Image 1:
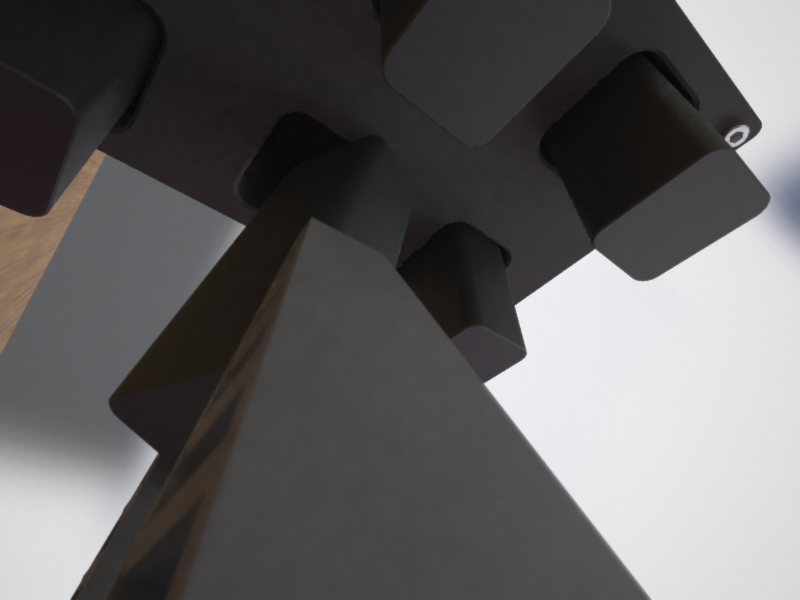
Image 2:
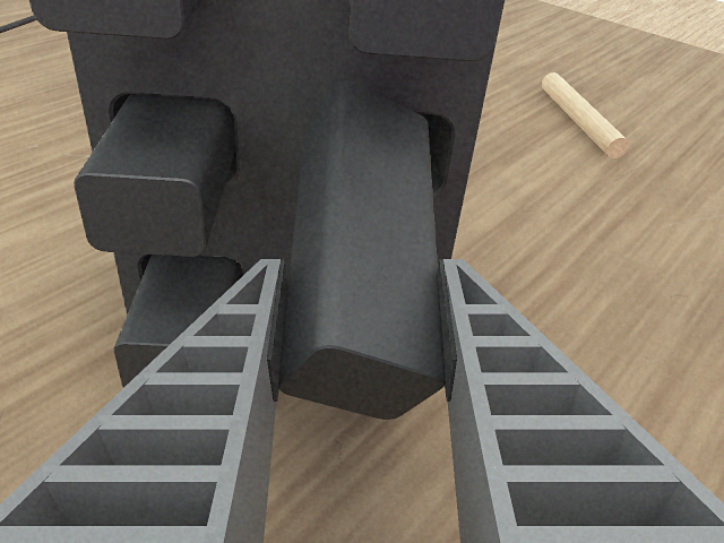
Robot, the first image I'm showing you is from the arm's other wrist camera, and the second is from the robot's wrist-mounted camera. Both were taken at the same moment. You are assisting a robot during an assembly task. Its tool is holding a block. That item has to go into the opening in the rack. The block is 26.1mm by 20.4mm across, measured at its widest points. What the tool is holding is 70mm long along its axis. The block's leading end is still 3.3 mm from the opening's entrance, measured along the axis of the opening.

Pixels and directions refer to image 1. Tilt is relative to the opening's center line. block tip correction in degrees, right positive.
-12

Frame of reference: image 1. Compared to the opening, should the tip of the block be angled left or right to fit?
Left.

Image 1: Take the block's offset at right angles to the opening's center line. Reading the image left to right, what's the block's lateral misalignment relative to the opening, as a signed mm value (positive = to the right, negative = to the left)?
+11.6 mm

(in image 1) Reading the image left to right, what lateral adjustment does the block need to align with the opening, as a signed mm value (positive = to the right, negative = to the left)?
-11.6 mm

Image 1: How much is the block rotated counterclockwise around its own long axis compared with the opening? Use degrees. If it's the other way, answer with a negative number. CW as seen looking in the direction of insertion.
-26

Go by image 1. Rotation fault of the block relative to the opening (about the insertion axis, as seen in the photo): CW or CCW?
CW

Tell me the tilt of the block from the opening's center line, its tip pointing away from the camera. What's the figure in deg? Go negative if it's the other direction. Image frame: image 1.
6

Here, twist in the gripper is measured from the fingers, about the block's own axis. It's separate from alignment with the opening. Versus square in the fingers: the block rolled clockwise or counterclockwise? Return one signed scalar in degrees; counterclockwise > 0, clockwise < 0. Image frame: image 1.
-30

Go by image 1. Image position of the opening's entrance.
(302, 181)

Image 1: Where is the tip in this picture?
(351, 189)

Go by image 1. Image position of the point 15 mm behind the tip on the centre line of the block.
(335, 219)

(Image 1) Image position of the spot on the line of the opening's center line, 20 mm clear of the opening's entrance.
(293, 234)

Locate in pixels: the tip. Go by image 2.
(365, 127)

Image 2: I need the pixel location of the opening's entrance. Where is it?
(390, 156)

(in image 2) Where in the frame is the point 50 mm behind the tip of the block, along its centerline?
(362, 294)

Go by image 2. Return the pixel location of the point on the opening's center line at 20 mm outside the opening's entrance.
(393, 198)

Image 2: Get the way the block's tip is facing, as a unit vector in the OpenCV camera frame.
[0.02, -0.80, 0.60]

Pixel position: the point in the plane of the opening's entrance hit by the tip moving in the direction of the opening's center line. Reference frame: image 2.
(365, 121)

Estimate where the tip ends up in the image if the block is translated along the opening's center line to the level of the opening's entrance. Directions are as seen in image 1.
(351, 181)

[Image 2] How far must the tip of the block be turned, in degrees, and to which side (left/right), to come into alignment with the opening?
2 degrees, left
